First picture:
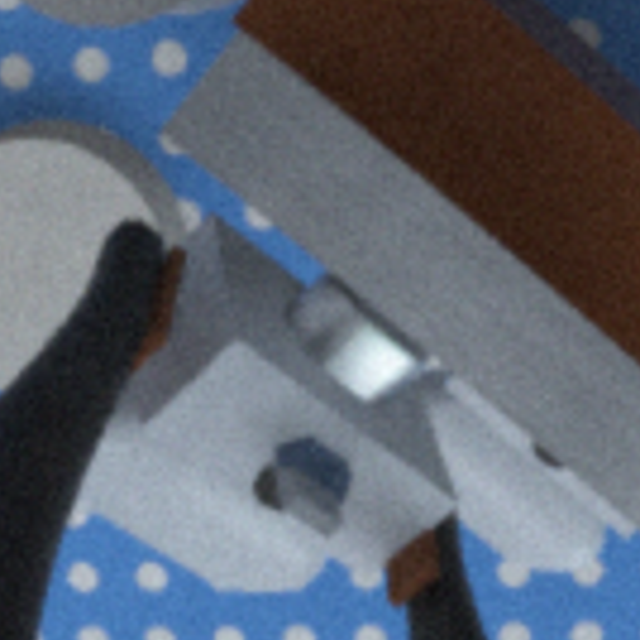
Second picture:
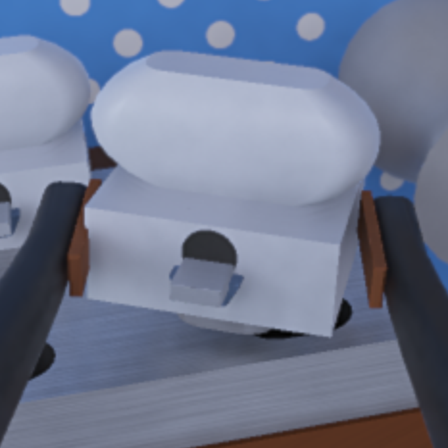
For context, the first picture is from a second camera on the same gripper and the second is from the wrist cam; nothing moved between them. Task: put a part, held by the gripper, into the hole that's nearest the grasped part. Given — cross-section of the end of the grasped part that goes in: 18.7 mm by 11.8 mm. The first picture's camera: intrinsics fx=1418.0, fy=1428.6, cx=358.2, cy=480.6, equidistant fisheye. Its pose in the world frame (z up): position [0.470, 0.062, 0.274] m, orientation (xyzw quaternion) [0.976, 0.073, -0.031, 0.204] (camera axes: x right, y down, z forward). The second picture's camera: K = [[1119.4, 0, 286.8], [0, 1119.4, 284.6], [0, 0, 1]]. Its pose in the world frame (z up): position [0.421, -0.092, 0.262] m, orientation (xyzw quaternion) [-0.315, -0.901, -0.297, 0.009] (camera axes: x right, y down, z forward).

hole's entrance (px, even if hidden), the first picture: x=323, y=233
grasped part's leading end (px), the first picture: x=382, y=314
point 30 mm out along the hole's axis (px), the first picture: x=180, y=404
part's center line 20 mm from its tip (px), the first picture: x=271, y=413
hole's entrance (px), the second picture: x=297, y=315
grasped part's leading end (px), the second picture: x=227, y=313
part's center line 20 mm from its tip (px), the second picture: x=232, y=210
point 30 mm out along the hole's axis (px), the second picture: x=288, y=162
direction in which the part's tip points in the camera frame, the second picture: [-0.06, 0.85, 0.52]
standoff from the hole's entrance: 3.1 mm
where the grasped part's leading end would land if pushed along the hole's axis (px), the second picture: x=229, y=327
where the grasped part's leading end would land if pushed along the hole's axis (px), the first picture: x=398, y=296
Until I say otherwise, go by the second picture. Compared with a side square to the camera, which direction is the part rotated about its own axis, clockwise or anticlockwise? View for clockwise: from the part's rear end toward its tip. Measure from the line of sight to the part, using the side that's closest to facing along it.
clockwise
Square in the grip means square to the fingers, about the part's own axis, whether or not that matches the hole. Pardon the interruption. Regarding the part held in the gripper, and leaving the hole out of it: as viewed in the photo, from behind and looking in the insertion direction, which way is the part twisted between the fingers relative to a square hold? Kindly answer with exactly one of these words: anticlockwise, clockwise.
clockwise
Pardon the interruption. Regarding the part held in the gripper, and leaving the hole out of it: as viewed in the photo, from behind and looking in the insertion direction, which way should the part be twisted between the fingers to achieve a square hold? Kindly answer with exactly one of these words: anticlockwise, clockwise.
anticlockwise
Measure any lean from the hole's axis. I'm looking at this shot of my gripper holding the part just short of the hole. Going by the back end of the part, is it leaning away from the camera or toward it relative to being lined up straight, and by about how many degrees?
Away from the camera, 2°
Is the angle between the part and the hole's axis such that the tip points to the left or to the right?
left
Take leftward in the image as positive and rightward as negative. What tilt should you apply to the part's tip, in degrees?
-7°
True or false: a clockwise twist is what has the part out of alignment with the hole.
True
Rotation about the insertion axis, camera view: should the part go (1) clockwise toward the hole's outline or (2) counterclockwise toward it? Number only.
2
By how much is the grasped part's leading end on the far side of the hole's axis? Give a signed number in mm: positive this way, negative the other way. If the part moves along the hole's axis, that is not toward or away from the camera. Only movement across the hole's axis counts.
-2.2
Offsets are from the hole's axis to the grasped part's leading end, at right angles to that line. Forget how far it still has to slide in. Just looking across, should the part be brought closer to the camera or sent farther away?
farther away
